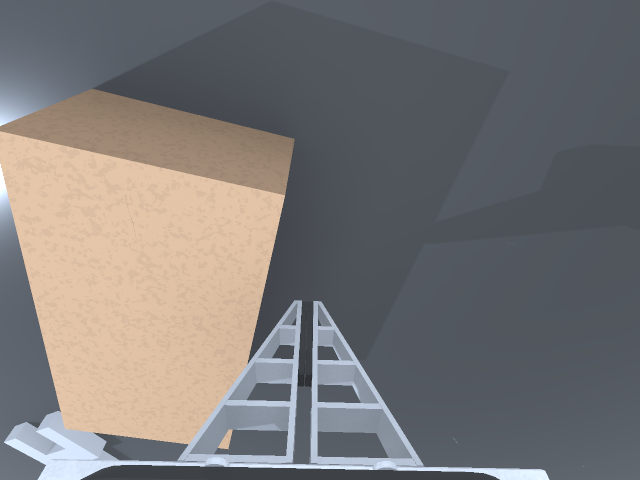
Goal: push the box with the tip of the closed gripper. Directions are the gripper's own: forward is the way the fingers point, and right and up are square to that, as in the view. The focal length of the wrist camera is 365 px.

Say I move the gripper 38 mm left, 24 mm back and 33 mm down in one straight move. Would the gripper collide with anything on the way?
Yes
